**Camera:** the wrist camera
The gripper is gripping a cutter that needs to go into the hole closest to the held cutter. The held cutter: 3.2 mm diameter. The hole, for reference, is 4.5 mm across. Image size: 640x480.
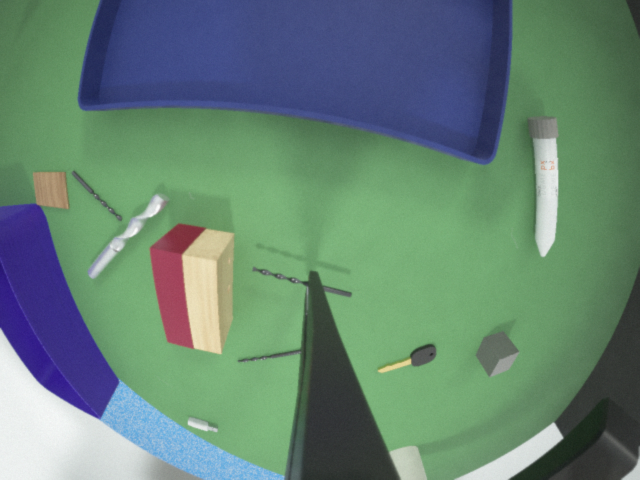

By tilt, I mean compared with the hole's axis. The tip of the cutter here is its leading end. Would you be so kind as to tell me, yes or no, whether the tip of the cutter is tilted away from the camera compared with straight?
No
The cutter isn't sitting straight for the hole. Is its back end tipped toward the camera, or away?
Away
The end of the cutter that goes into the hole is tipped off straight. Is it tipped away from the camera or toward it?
toward
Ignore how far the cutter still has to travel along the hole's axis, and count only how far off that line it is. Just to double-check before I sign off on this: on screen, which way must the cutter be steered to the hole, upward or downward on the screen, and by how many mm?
Upward, 2 mm
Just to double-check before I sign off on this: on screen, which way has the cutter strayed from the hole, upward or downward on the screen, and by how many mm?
Downward, 2 mm
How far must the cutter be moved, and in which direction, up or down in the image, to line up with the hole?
2 mm up
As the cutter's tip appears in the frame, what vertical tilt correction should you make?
Tip tilted down
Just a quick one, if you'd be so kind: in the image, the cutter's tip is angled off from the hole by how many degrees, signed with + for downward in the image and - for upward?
-7°
